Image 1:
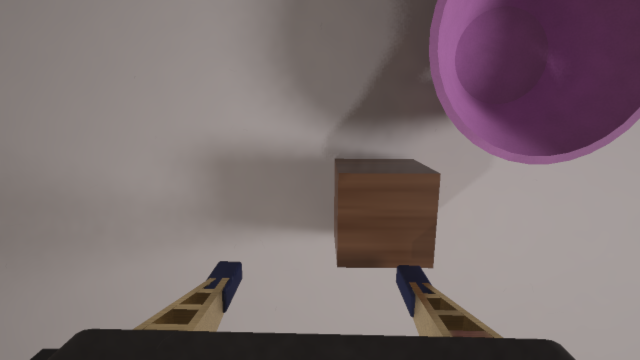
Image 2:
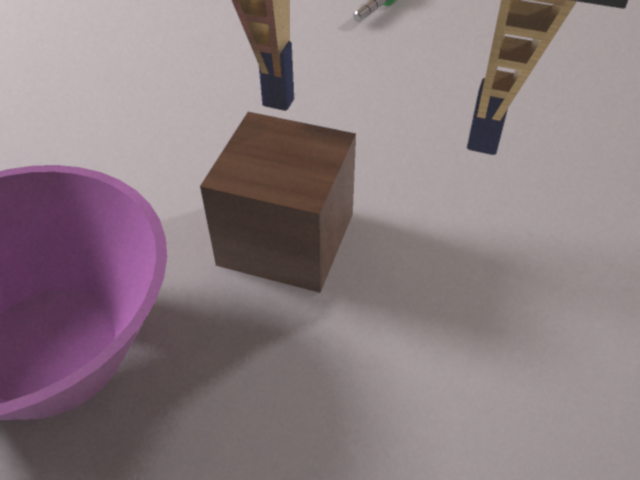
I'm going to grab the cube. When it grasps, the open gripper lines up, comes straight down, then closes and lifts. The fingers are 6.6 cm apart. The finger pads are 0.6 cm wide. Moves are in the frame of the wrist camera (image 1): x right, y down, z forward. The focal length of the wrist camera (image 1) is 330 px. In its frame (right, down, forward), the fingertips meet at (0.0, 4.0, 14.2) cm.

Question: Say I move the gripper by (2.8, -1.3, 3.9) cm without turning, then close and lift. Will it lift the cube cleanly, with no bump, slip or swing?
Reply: Yes

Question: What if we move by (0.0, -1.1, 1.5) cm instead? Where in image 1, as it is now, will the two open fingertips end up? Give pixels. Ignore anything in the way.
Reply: (250, 238) and (388, 241)

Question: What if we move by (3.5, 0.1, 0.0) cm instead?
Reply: (324, 273) and (478, 276)

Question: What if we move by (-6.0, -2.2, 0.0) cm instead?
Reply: (102, 219) and (256, 223)

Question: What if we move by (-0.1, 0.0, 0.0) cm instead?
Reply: (239, 270) and (393, 274)
